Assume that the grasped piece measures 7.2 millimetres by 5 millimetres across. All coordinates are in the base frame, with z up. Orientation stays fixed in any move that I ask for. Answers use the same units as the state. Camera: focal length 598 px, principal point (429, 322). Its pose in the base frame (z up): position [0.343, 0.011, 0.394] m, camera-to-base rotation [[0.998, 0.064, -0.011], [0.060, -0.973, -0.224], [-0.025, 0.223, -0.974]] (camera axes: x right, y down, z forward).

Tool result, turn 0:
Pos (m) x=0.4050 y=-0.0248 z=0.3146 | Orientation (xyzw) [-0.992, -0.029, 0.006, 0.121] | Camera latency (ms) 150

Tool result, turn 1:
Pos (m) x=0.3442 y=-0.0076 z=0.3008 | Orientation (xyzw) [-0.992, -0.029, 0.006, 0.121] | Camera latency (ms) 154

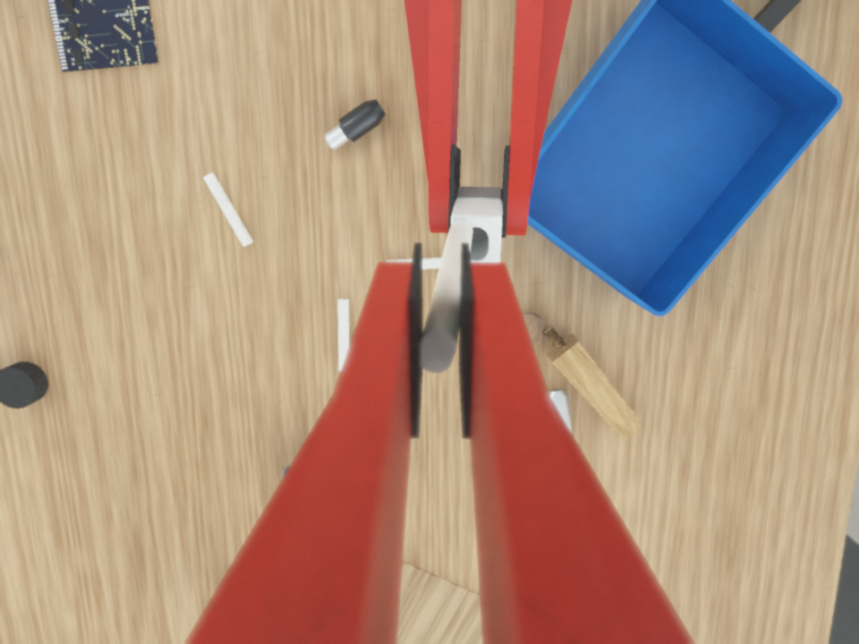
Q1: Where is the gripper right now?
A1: x=0.3442 y=-0.0076 z=0.3008

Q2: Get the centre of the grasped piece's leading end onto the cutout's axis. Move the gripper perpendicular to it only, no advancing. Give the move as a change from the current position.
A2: x=0.0036 y=-0.0018 z=-0.0002
